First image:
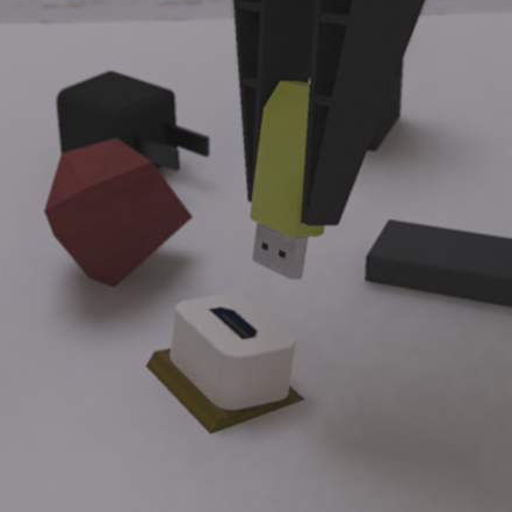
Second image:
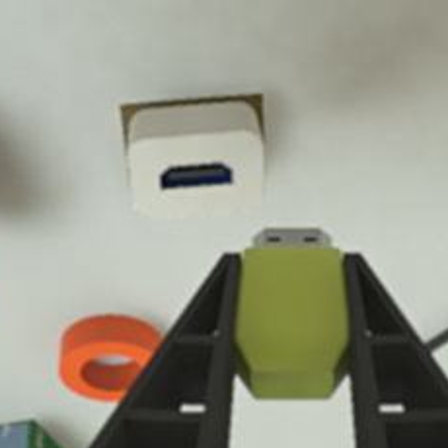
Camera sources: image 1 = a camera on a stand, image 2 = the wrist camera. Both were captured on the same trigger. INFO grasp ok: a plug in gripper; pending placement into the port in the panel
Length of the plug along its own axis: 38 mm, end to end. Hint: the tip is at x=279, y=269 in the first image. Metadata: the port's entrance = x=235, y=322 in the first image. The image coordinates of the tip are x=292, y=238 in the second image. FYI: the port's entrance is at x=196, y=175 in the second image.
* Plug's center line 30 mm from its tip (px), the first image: x=299, y=125
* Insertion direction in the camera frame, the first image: [-0.06, 0.90, 0.43]
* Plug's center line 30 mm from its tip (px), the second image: x=292, y=346
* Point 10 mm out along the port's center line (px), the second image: x=198, y=203
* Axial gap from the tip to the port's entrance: 21 mm
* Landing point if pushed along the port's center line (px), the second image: x=275, y=176
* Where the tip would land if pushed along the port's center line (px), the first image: x=267, y=357
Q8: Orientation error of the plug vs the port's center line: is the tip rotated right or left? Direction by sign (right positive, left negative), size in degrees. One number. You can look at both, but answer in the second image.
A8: 9
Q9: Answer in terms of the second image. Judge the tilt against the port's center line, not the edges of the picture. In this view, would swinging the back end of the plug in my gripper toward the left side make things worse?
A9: Yes
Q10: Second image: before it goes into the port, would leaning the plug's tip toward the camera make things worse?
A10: no
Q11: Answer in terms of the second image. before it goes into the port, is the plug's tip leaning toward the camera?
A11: no
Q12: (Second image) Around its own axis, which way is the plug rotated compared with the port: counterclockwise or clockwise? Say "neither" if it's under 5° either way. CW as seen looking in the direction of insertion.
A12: neither
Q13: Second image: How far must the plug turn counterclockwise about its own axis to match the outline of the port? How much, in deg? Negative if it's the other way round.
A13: 0
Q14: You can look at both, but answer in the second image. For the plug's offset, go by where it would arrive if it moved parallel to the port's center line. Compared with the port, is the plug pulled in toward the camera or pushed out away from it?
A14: Pushed out
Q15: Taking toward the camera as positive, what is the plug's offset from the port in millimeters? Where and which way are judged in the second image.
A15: -4 mm
